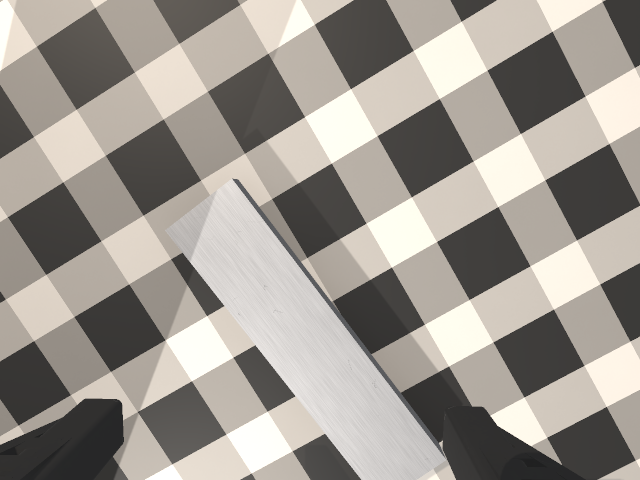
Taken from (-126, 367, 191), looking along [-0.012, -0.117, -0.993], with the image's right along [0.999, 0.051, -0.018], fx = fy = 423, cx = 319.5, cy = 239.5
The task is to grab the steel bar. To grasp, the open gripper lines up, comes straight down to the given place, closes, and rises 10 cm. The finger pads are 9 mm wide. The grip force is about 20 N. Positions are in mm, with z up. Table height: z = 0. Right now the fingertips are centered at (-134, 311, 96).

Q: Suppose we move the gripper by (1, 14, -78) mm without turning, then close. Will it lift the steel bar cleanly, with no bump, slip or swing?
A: No
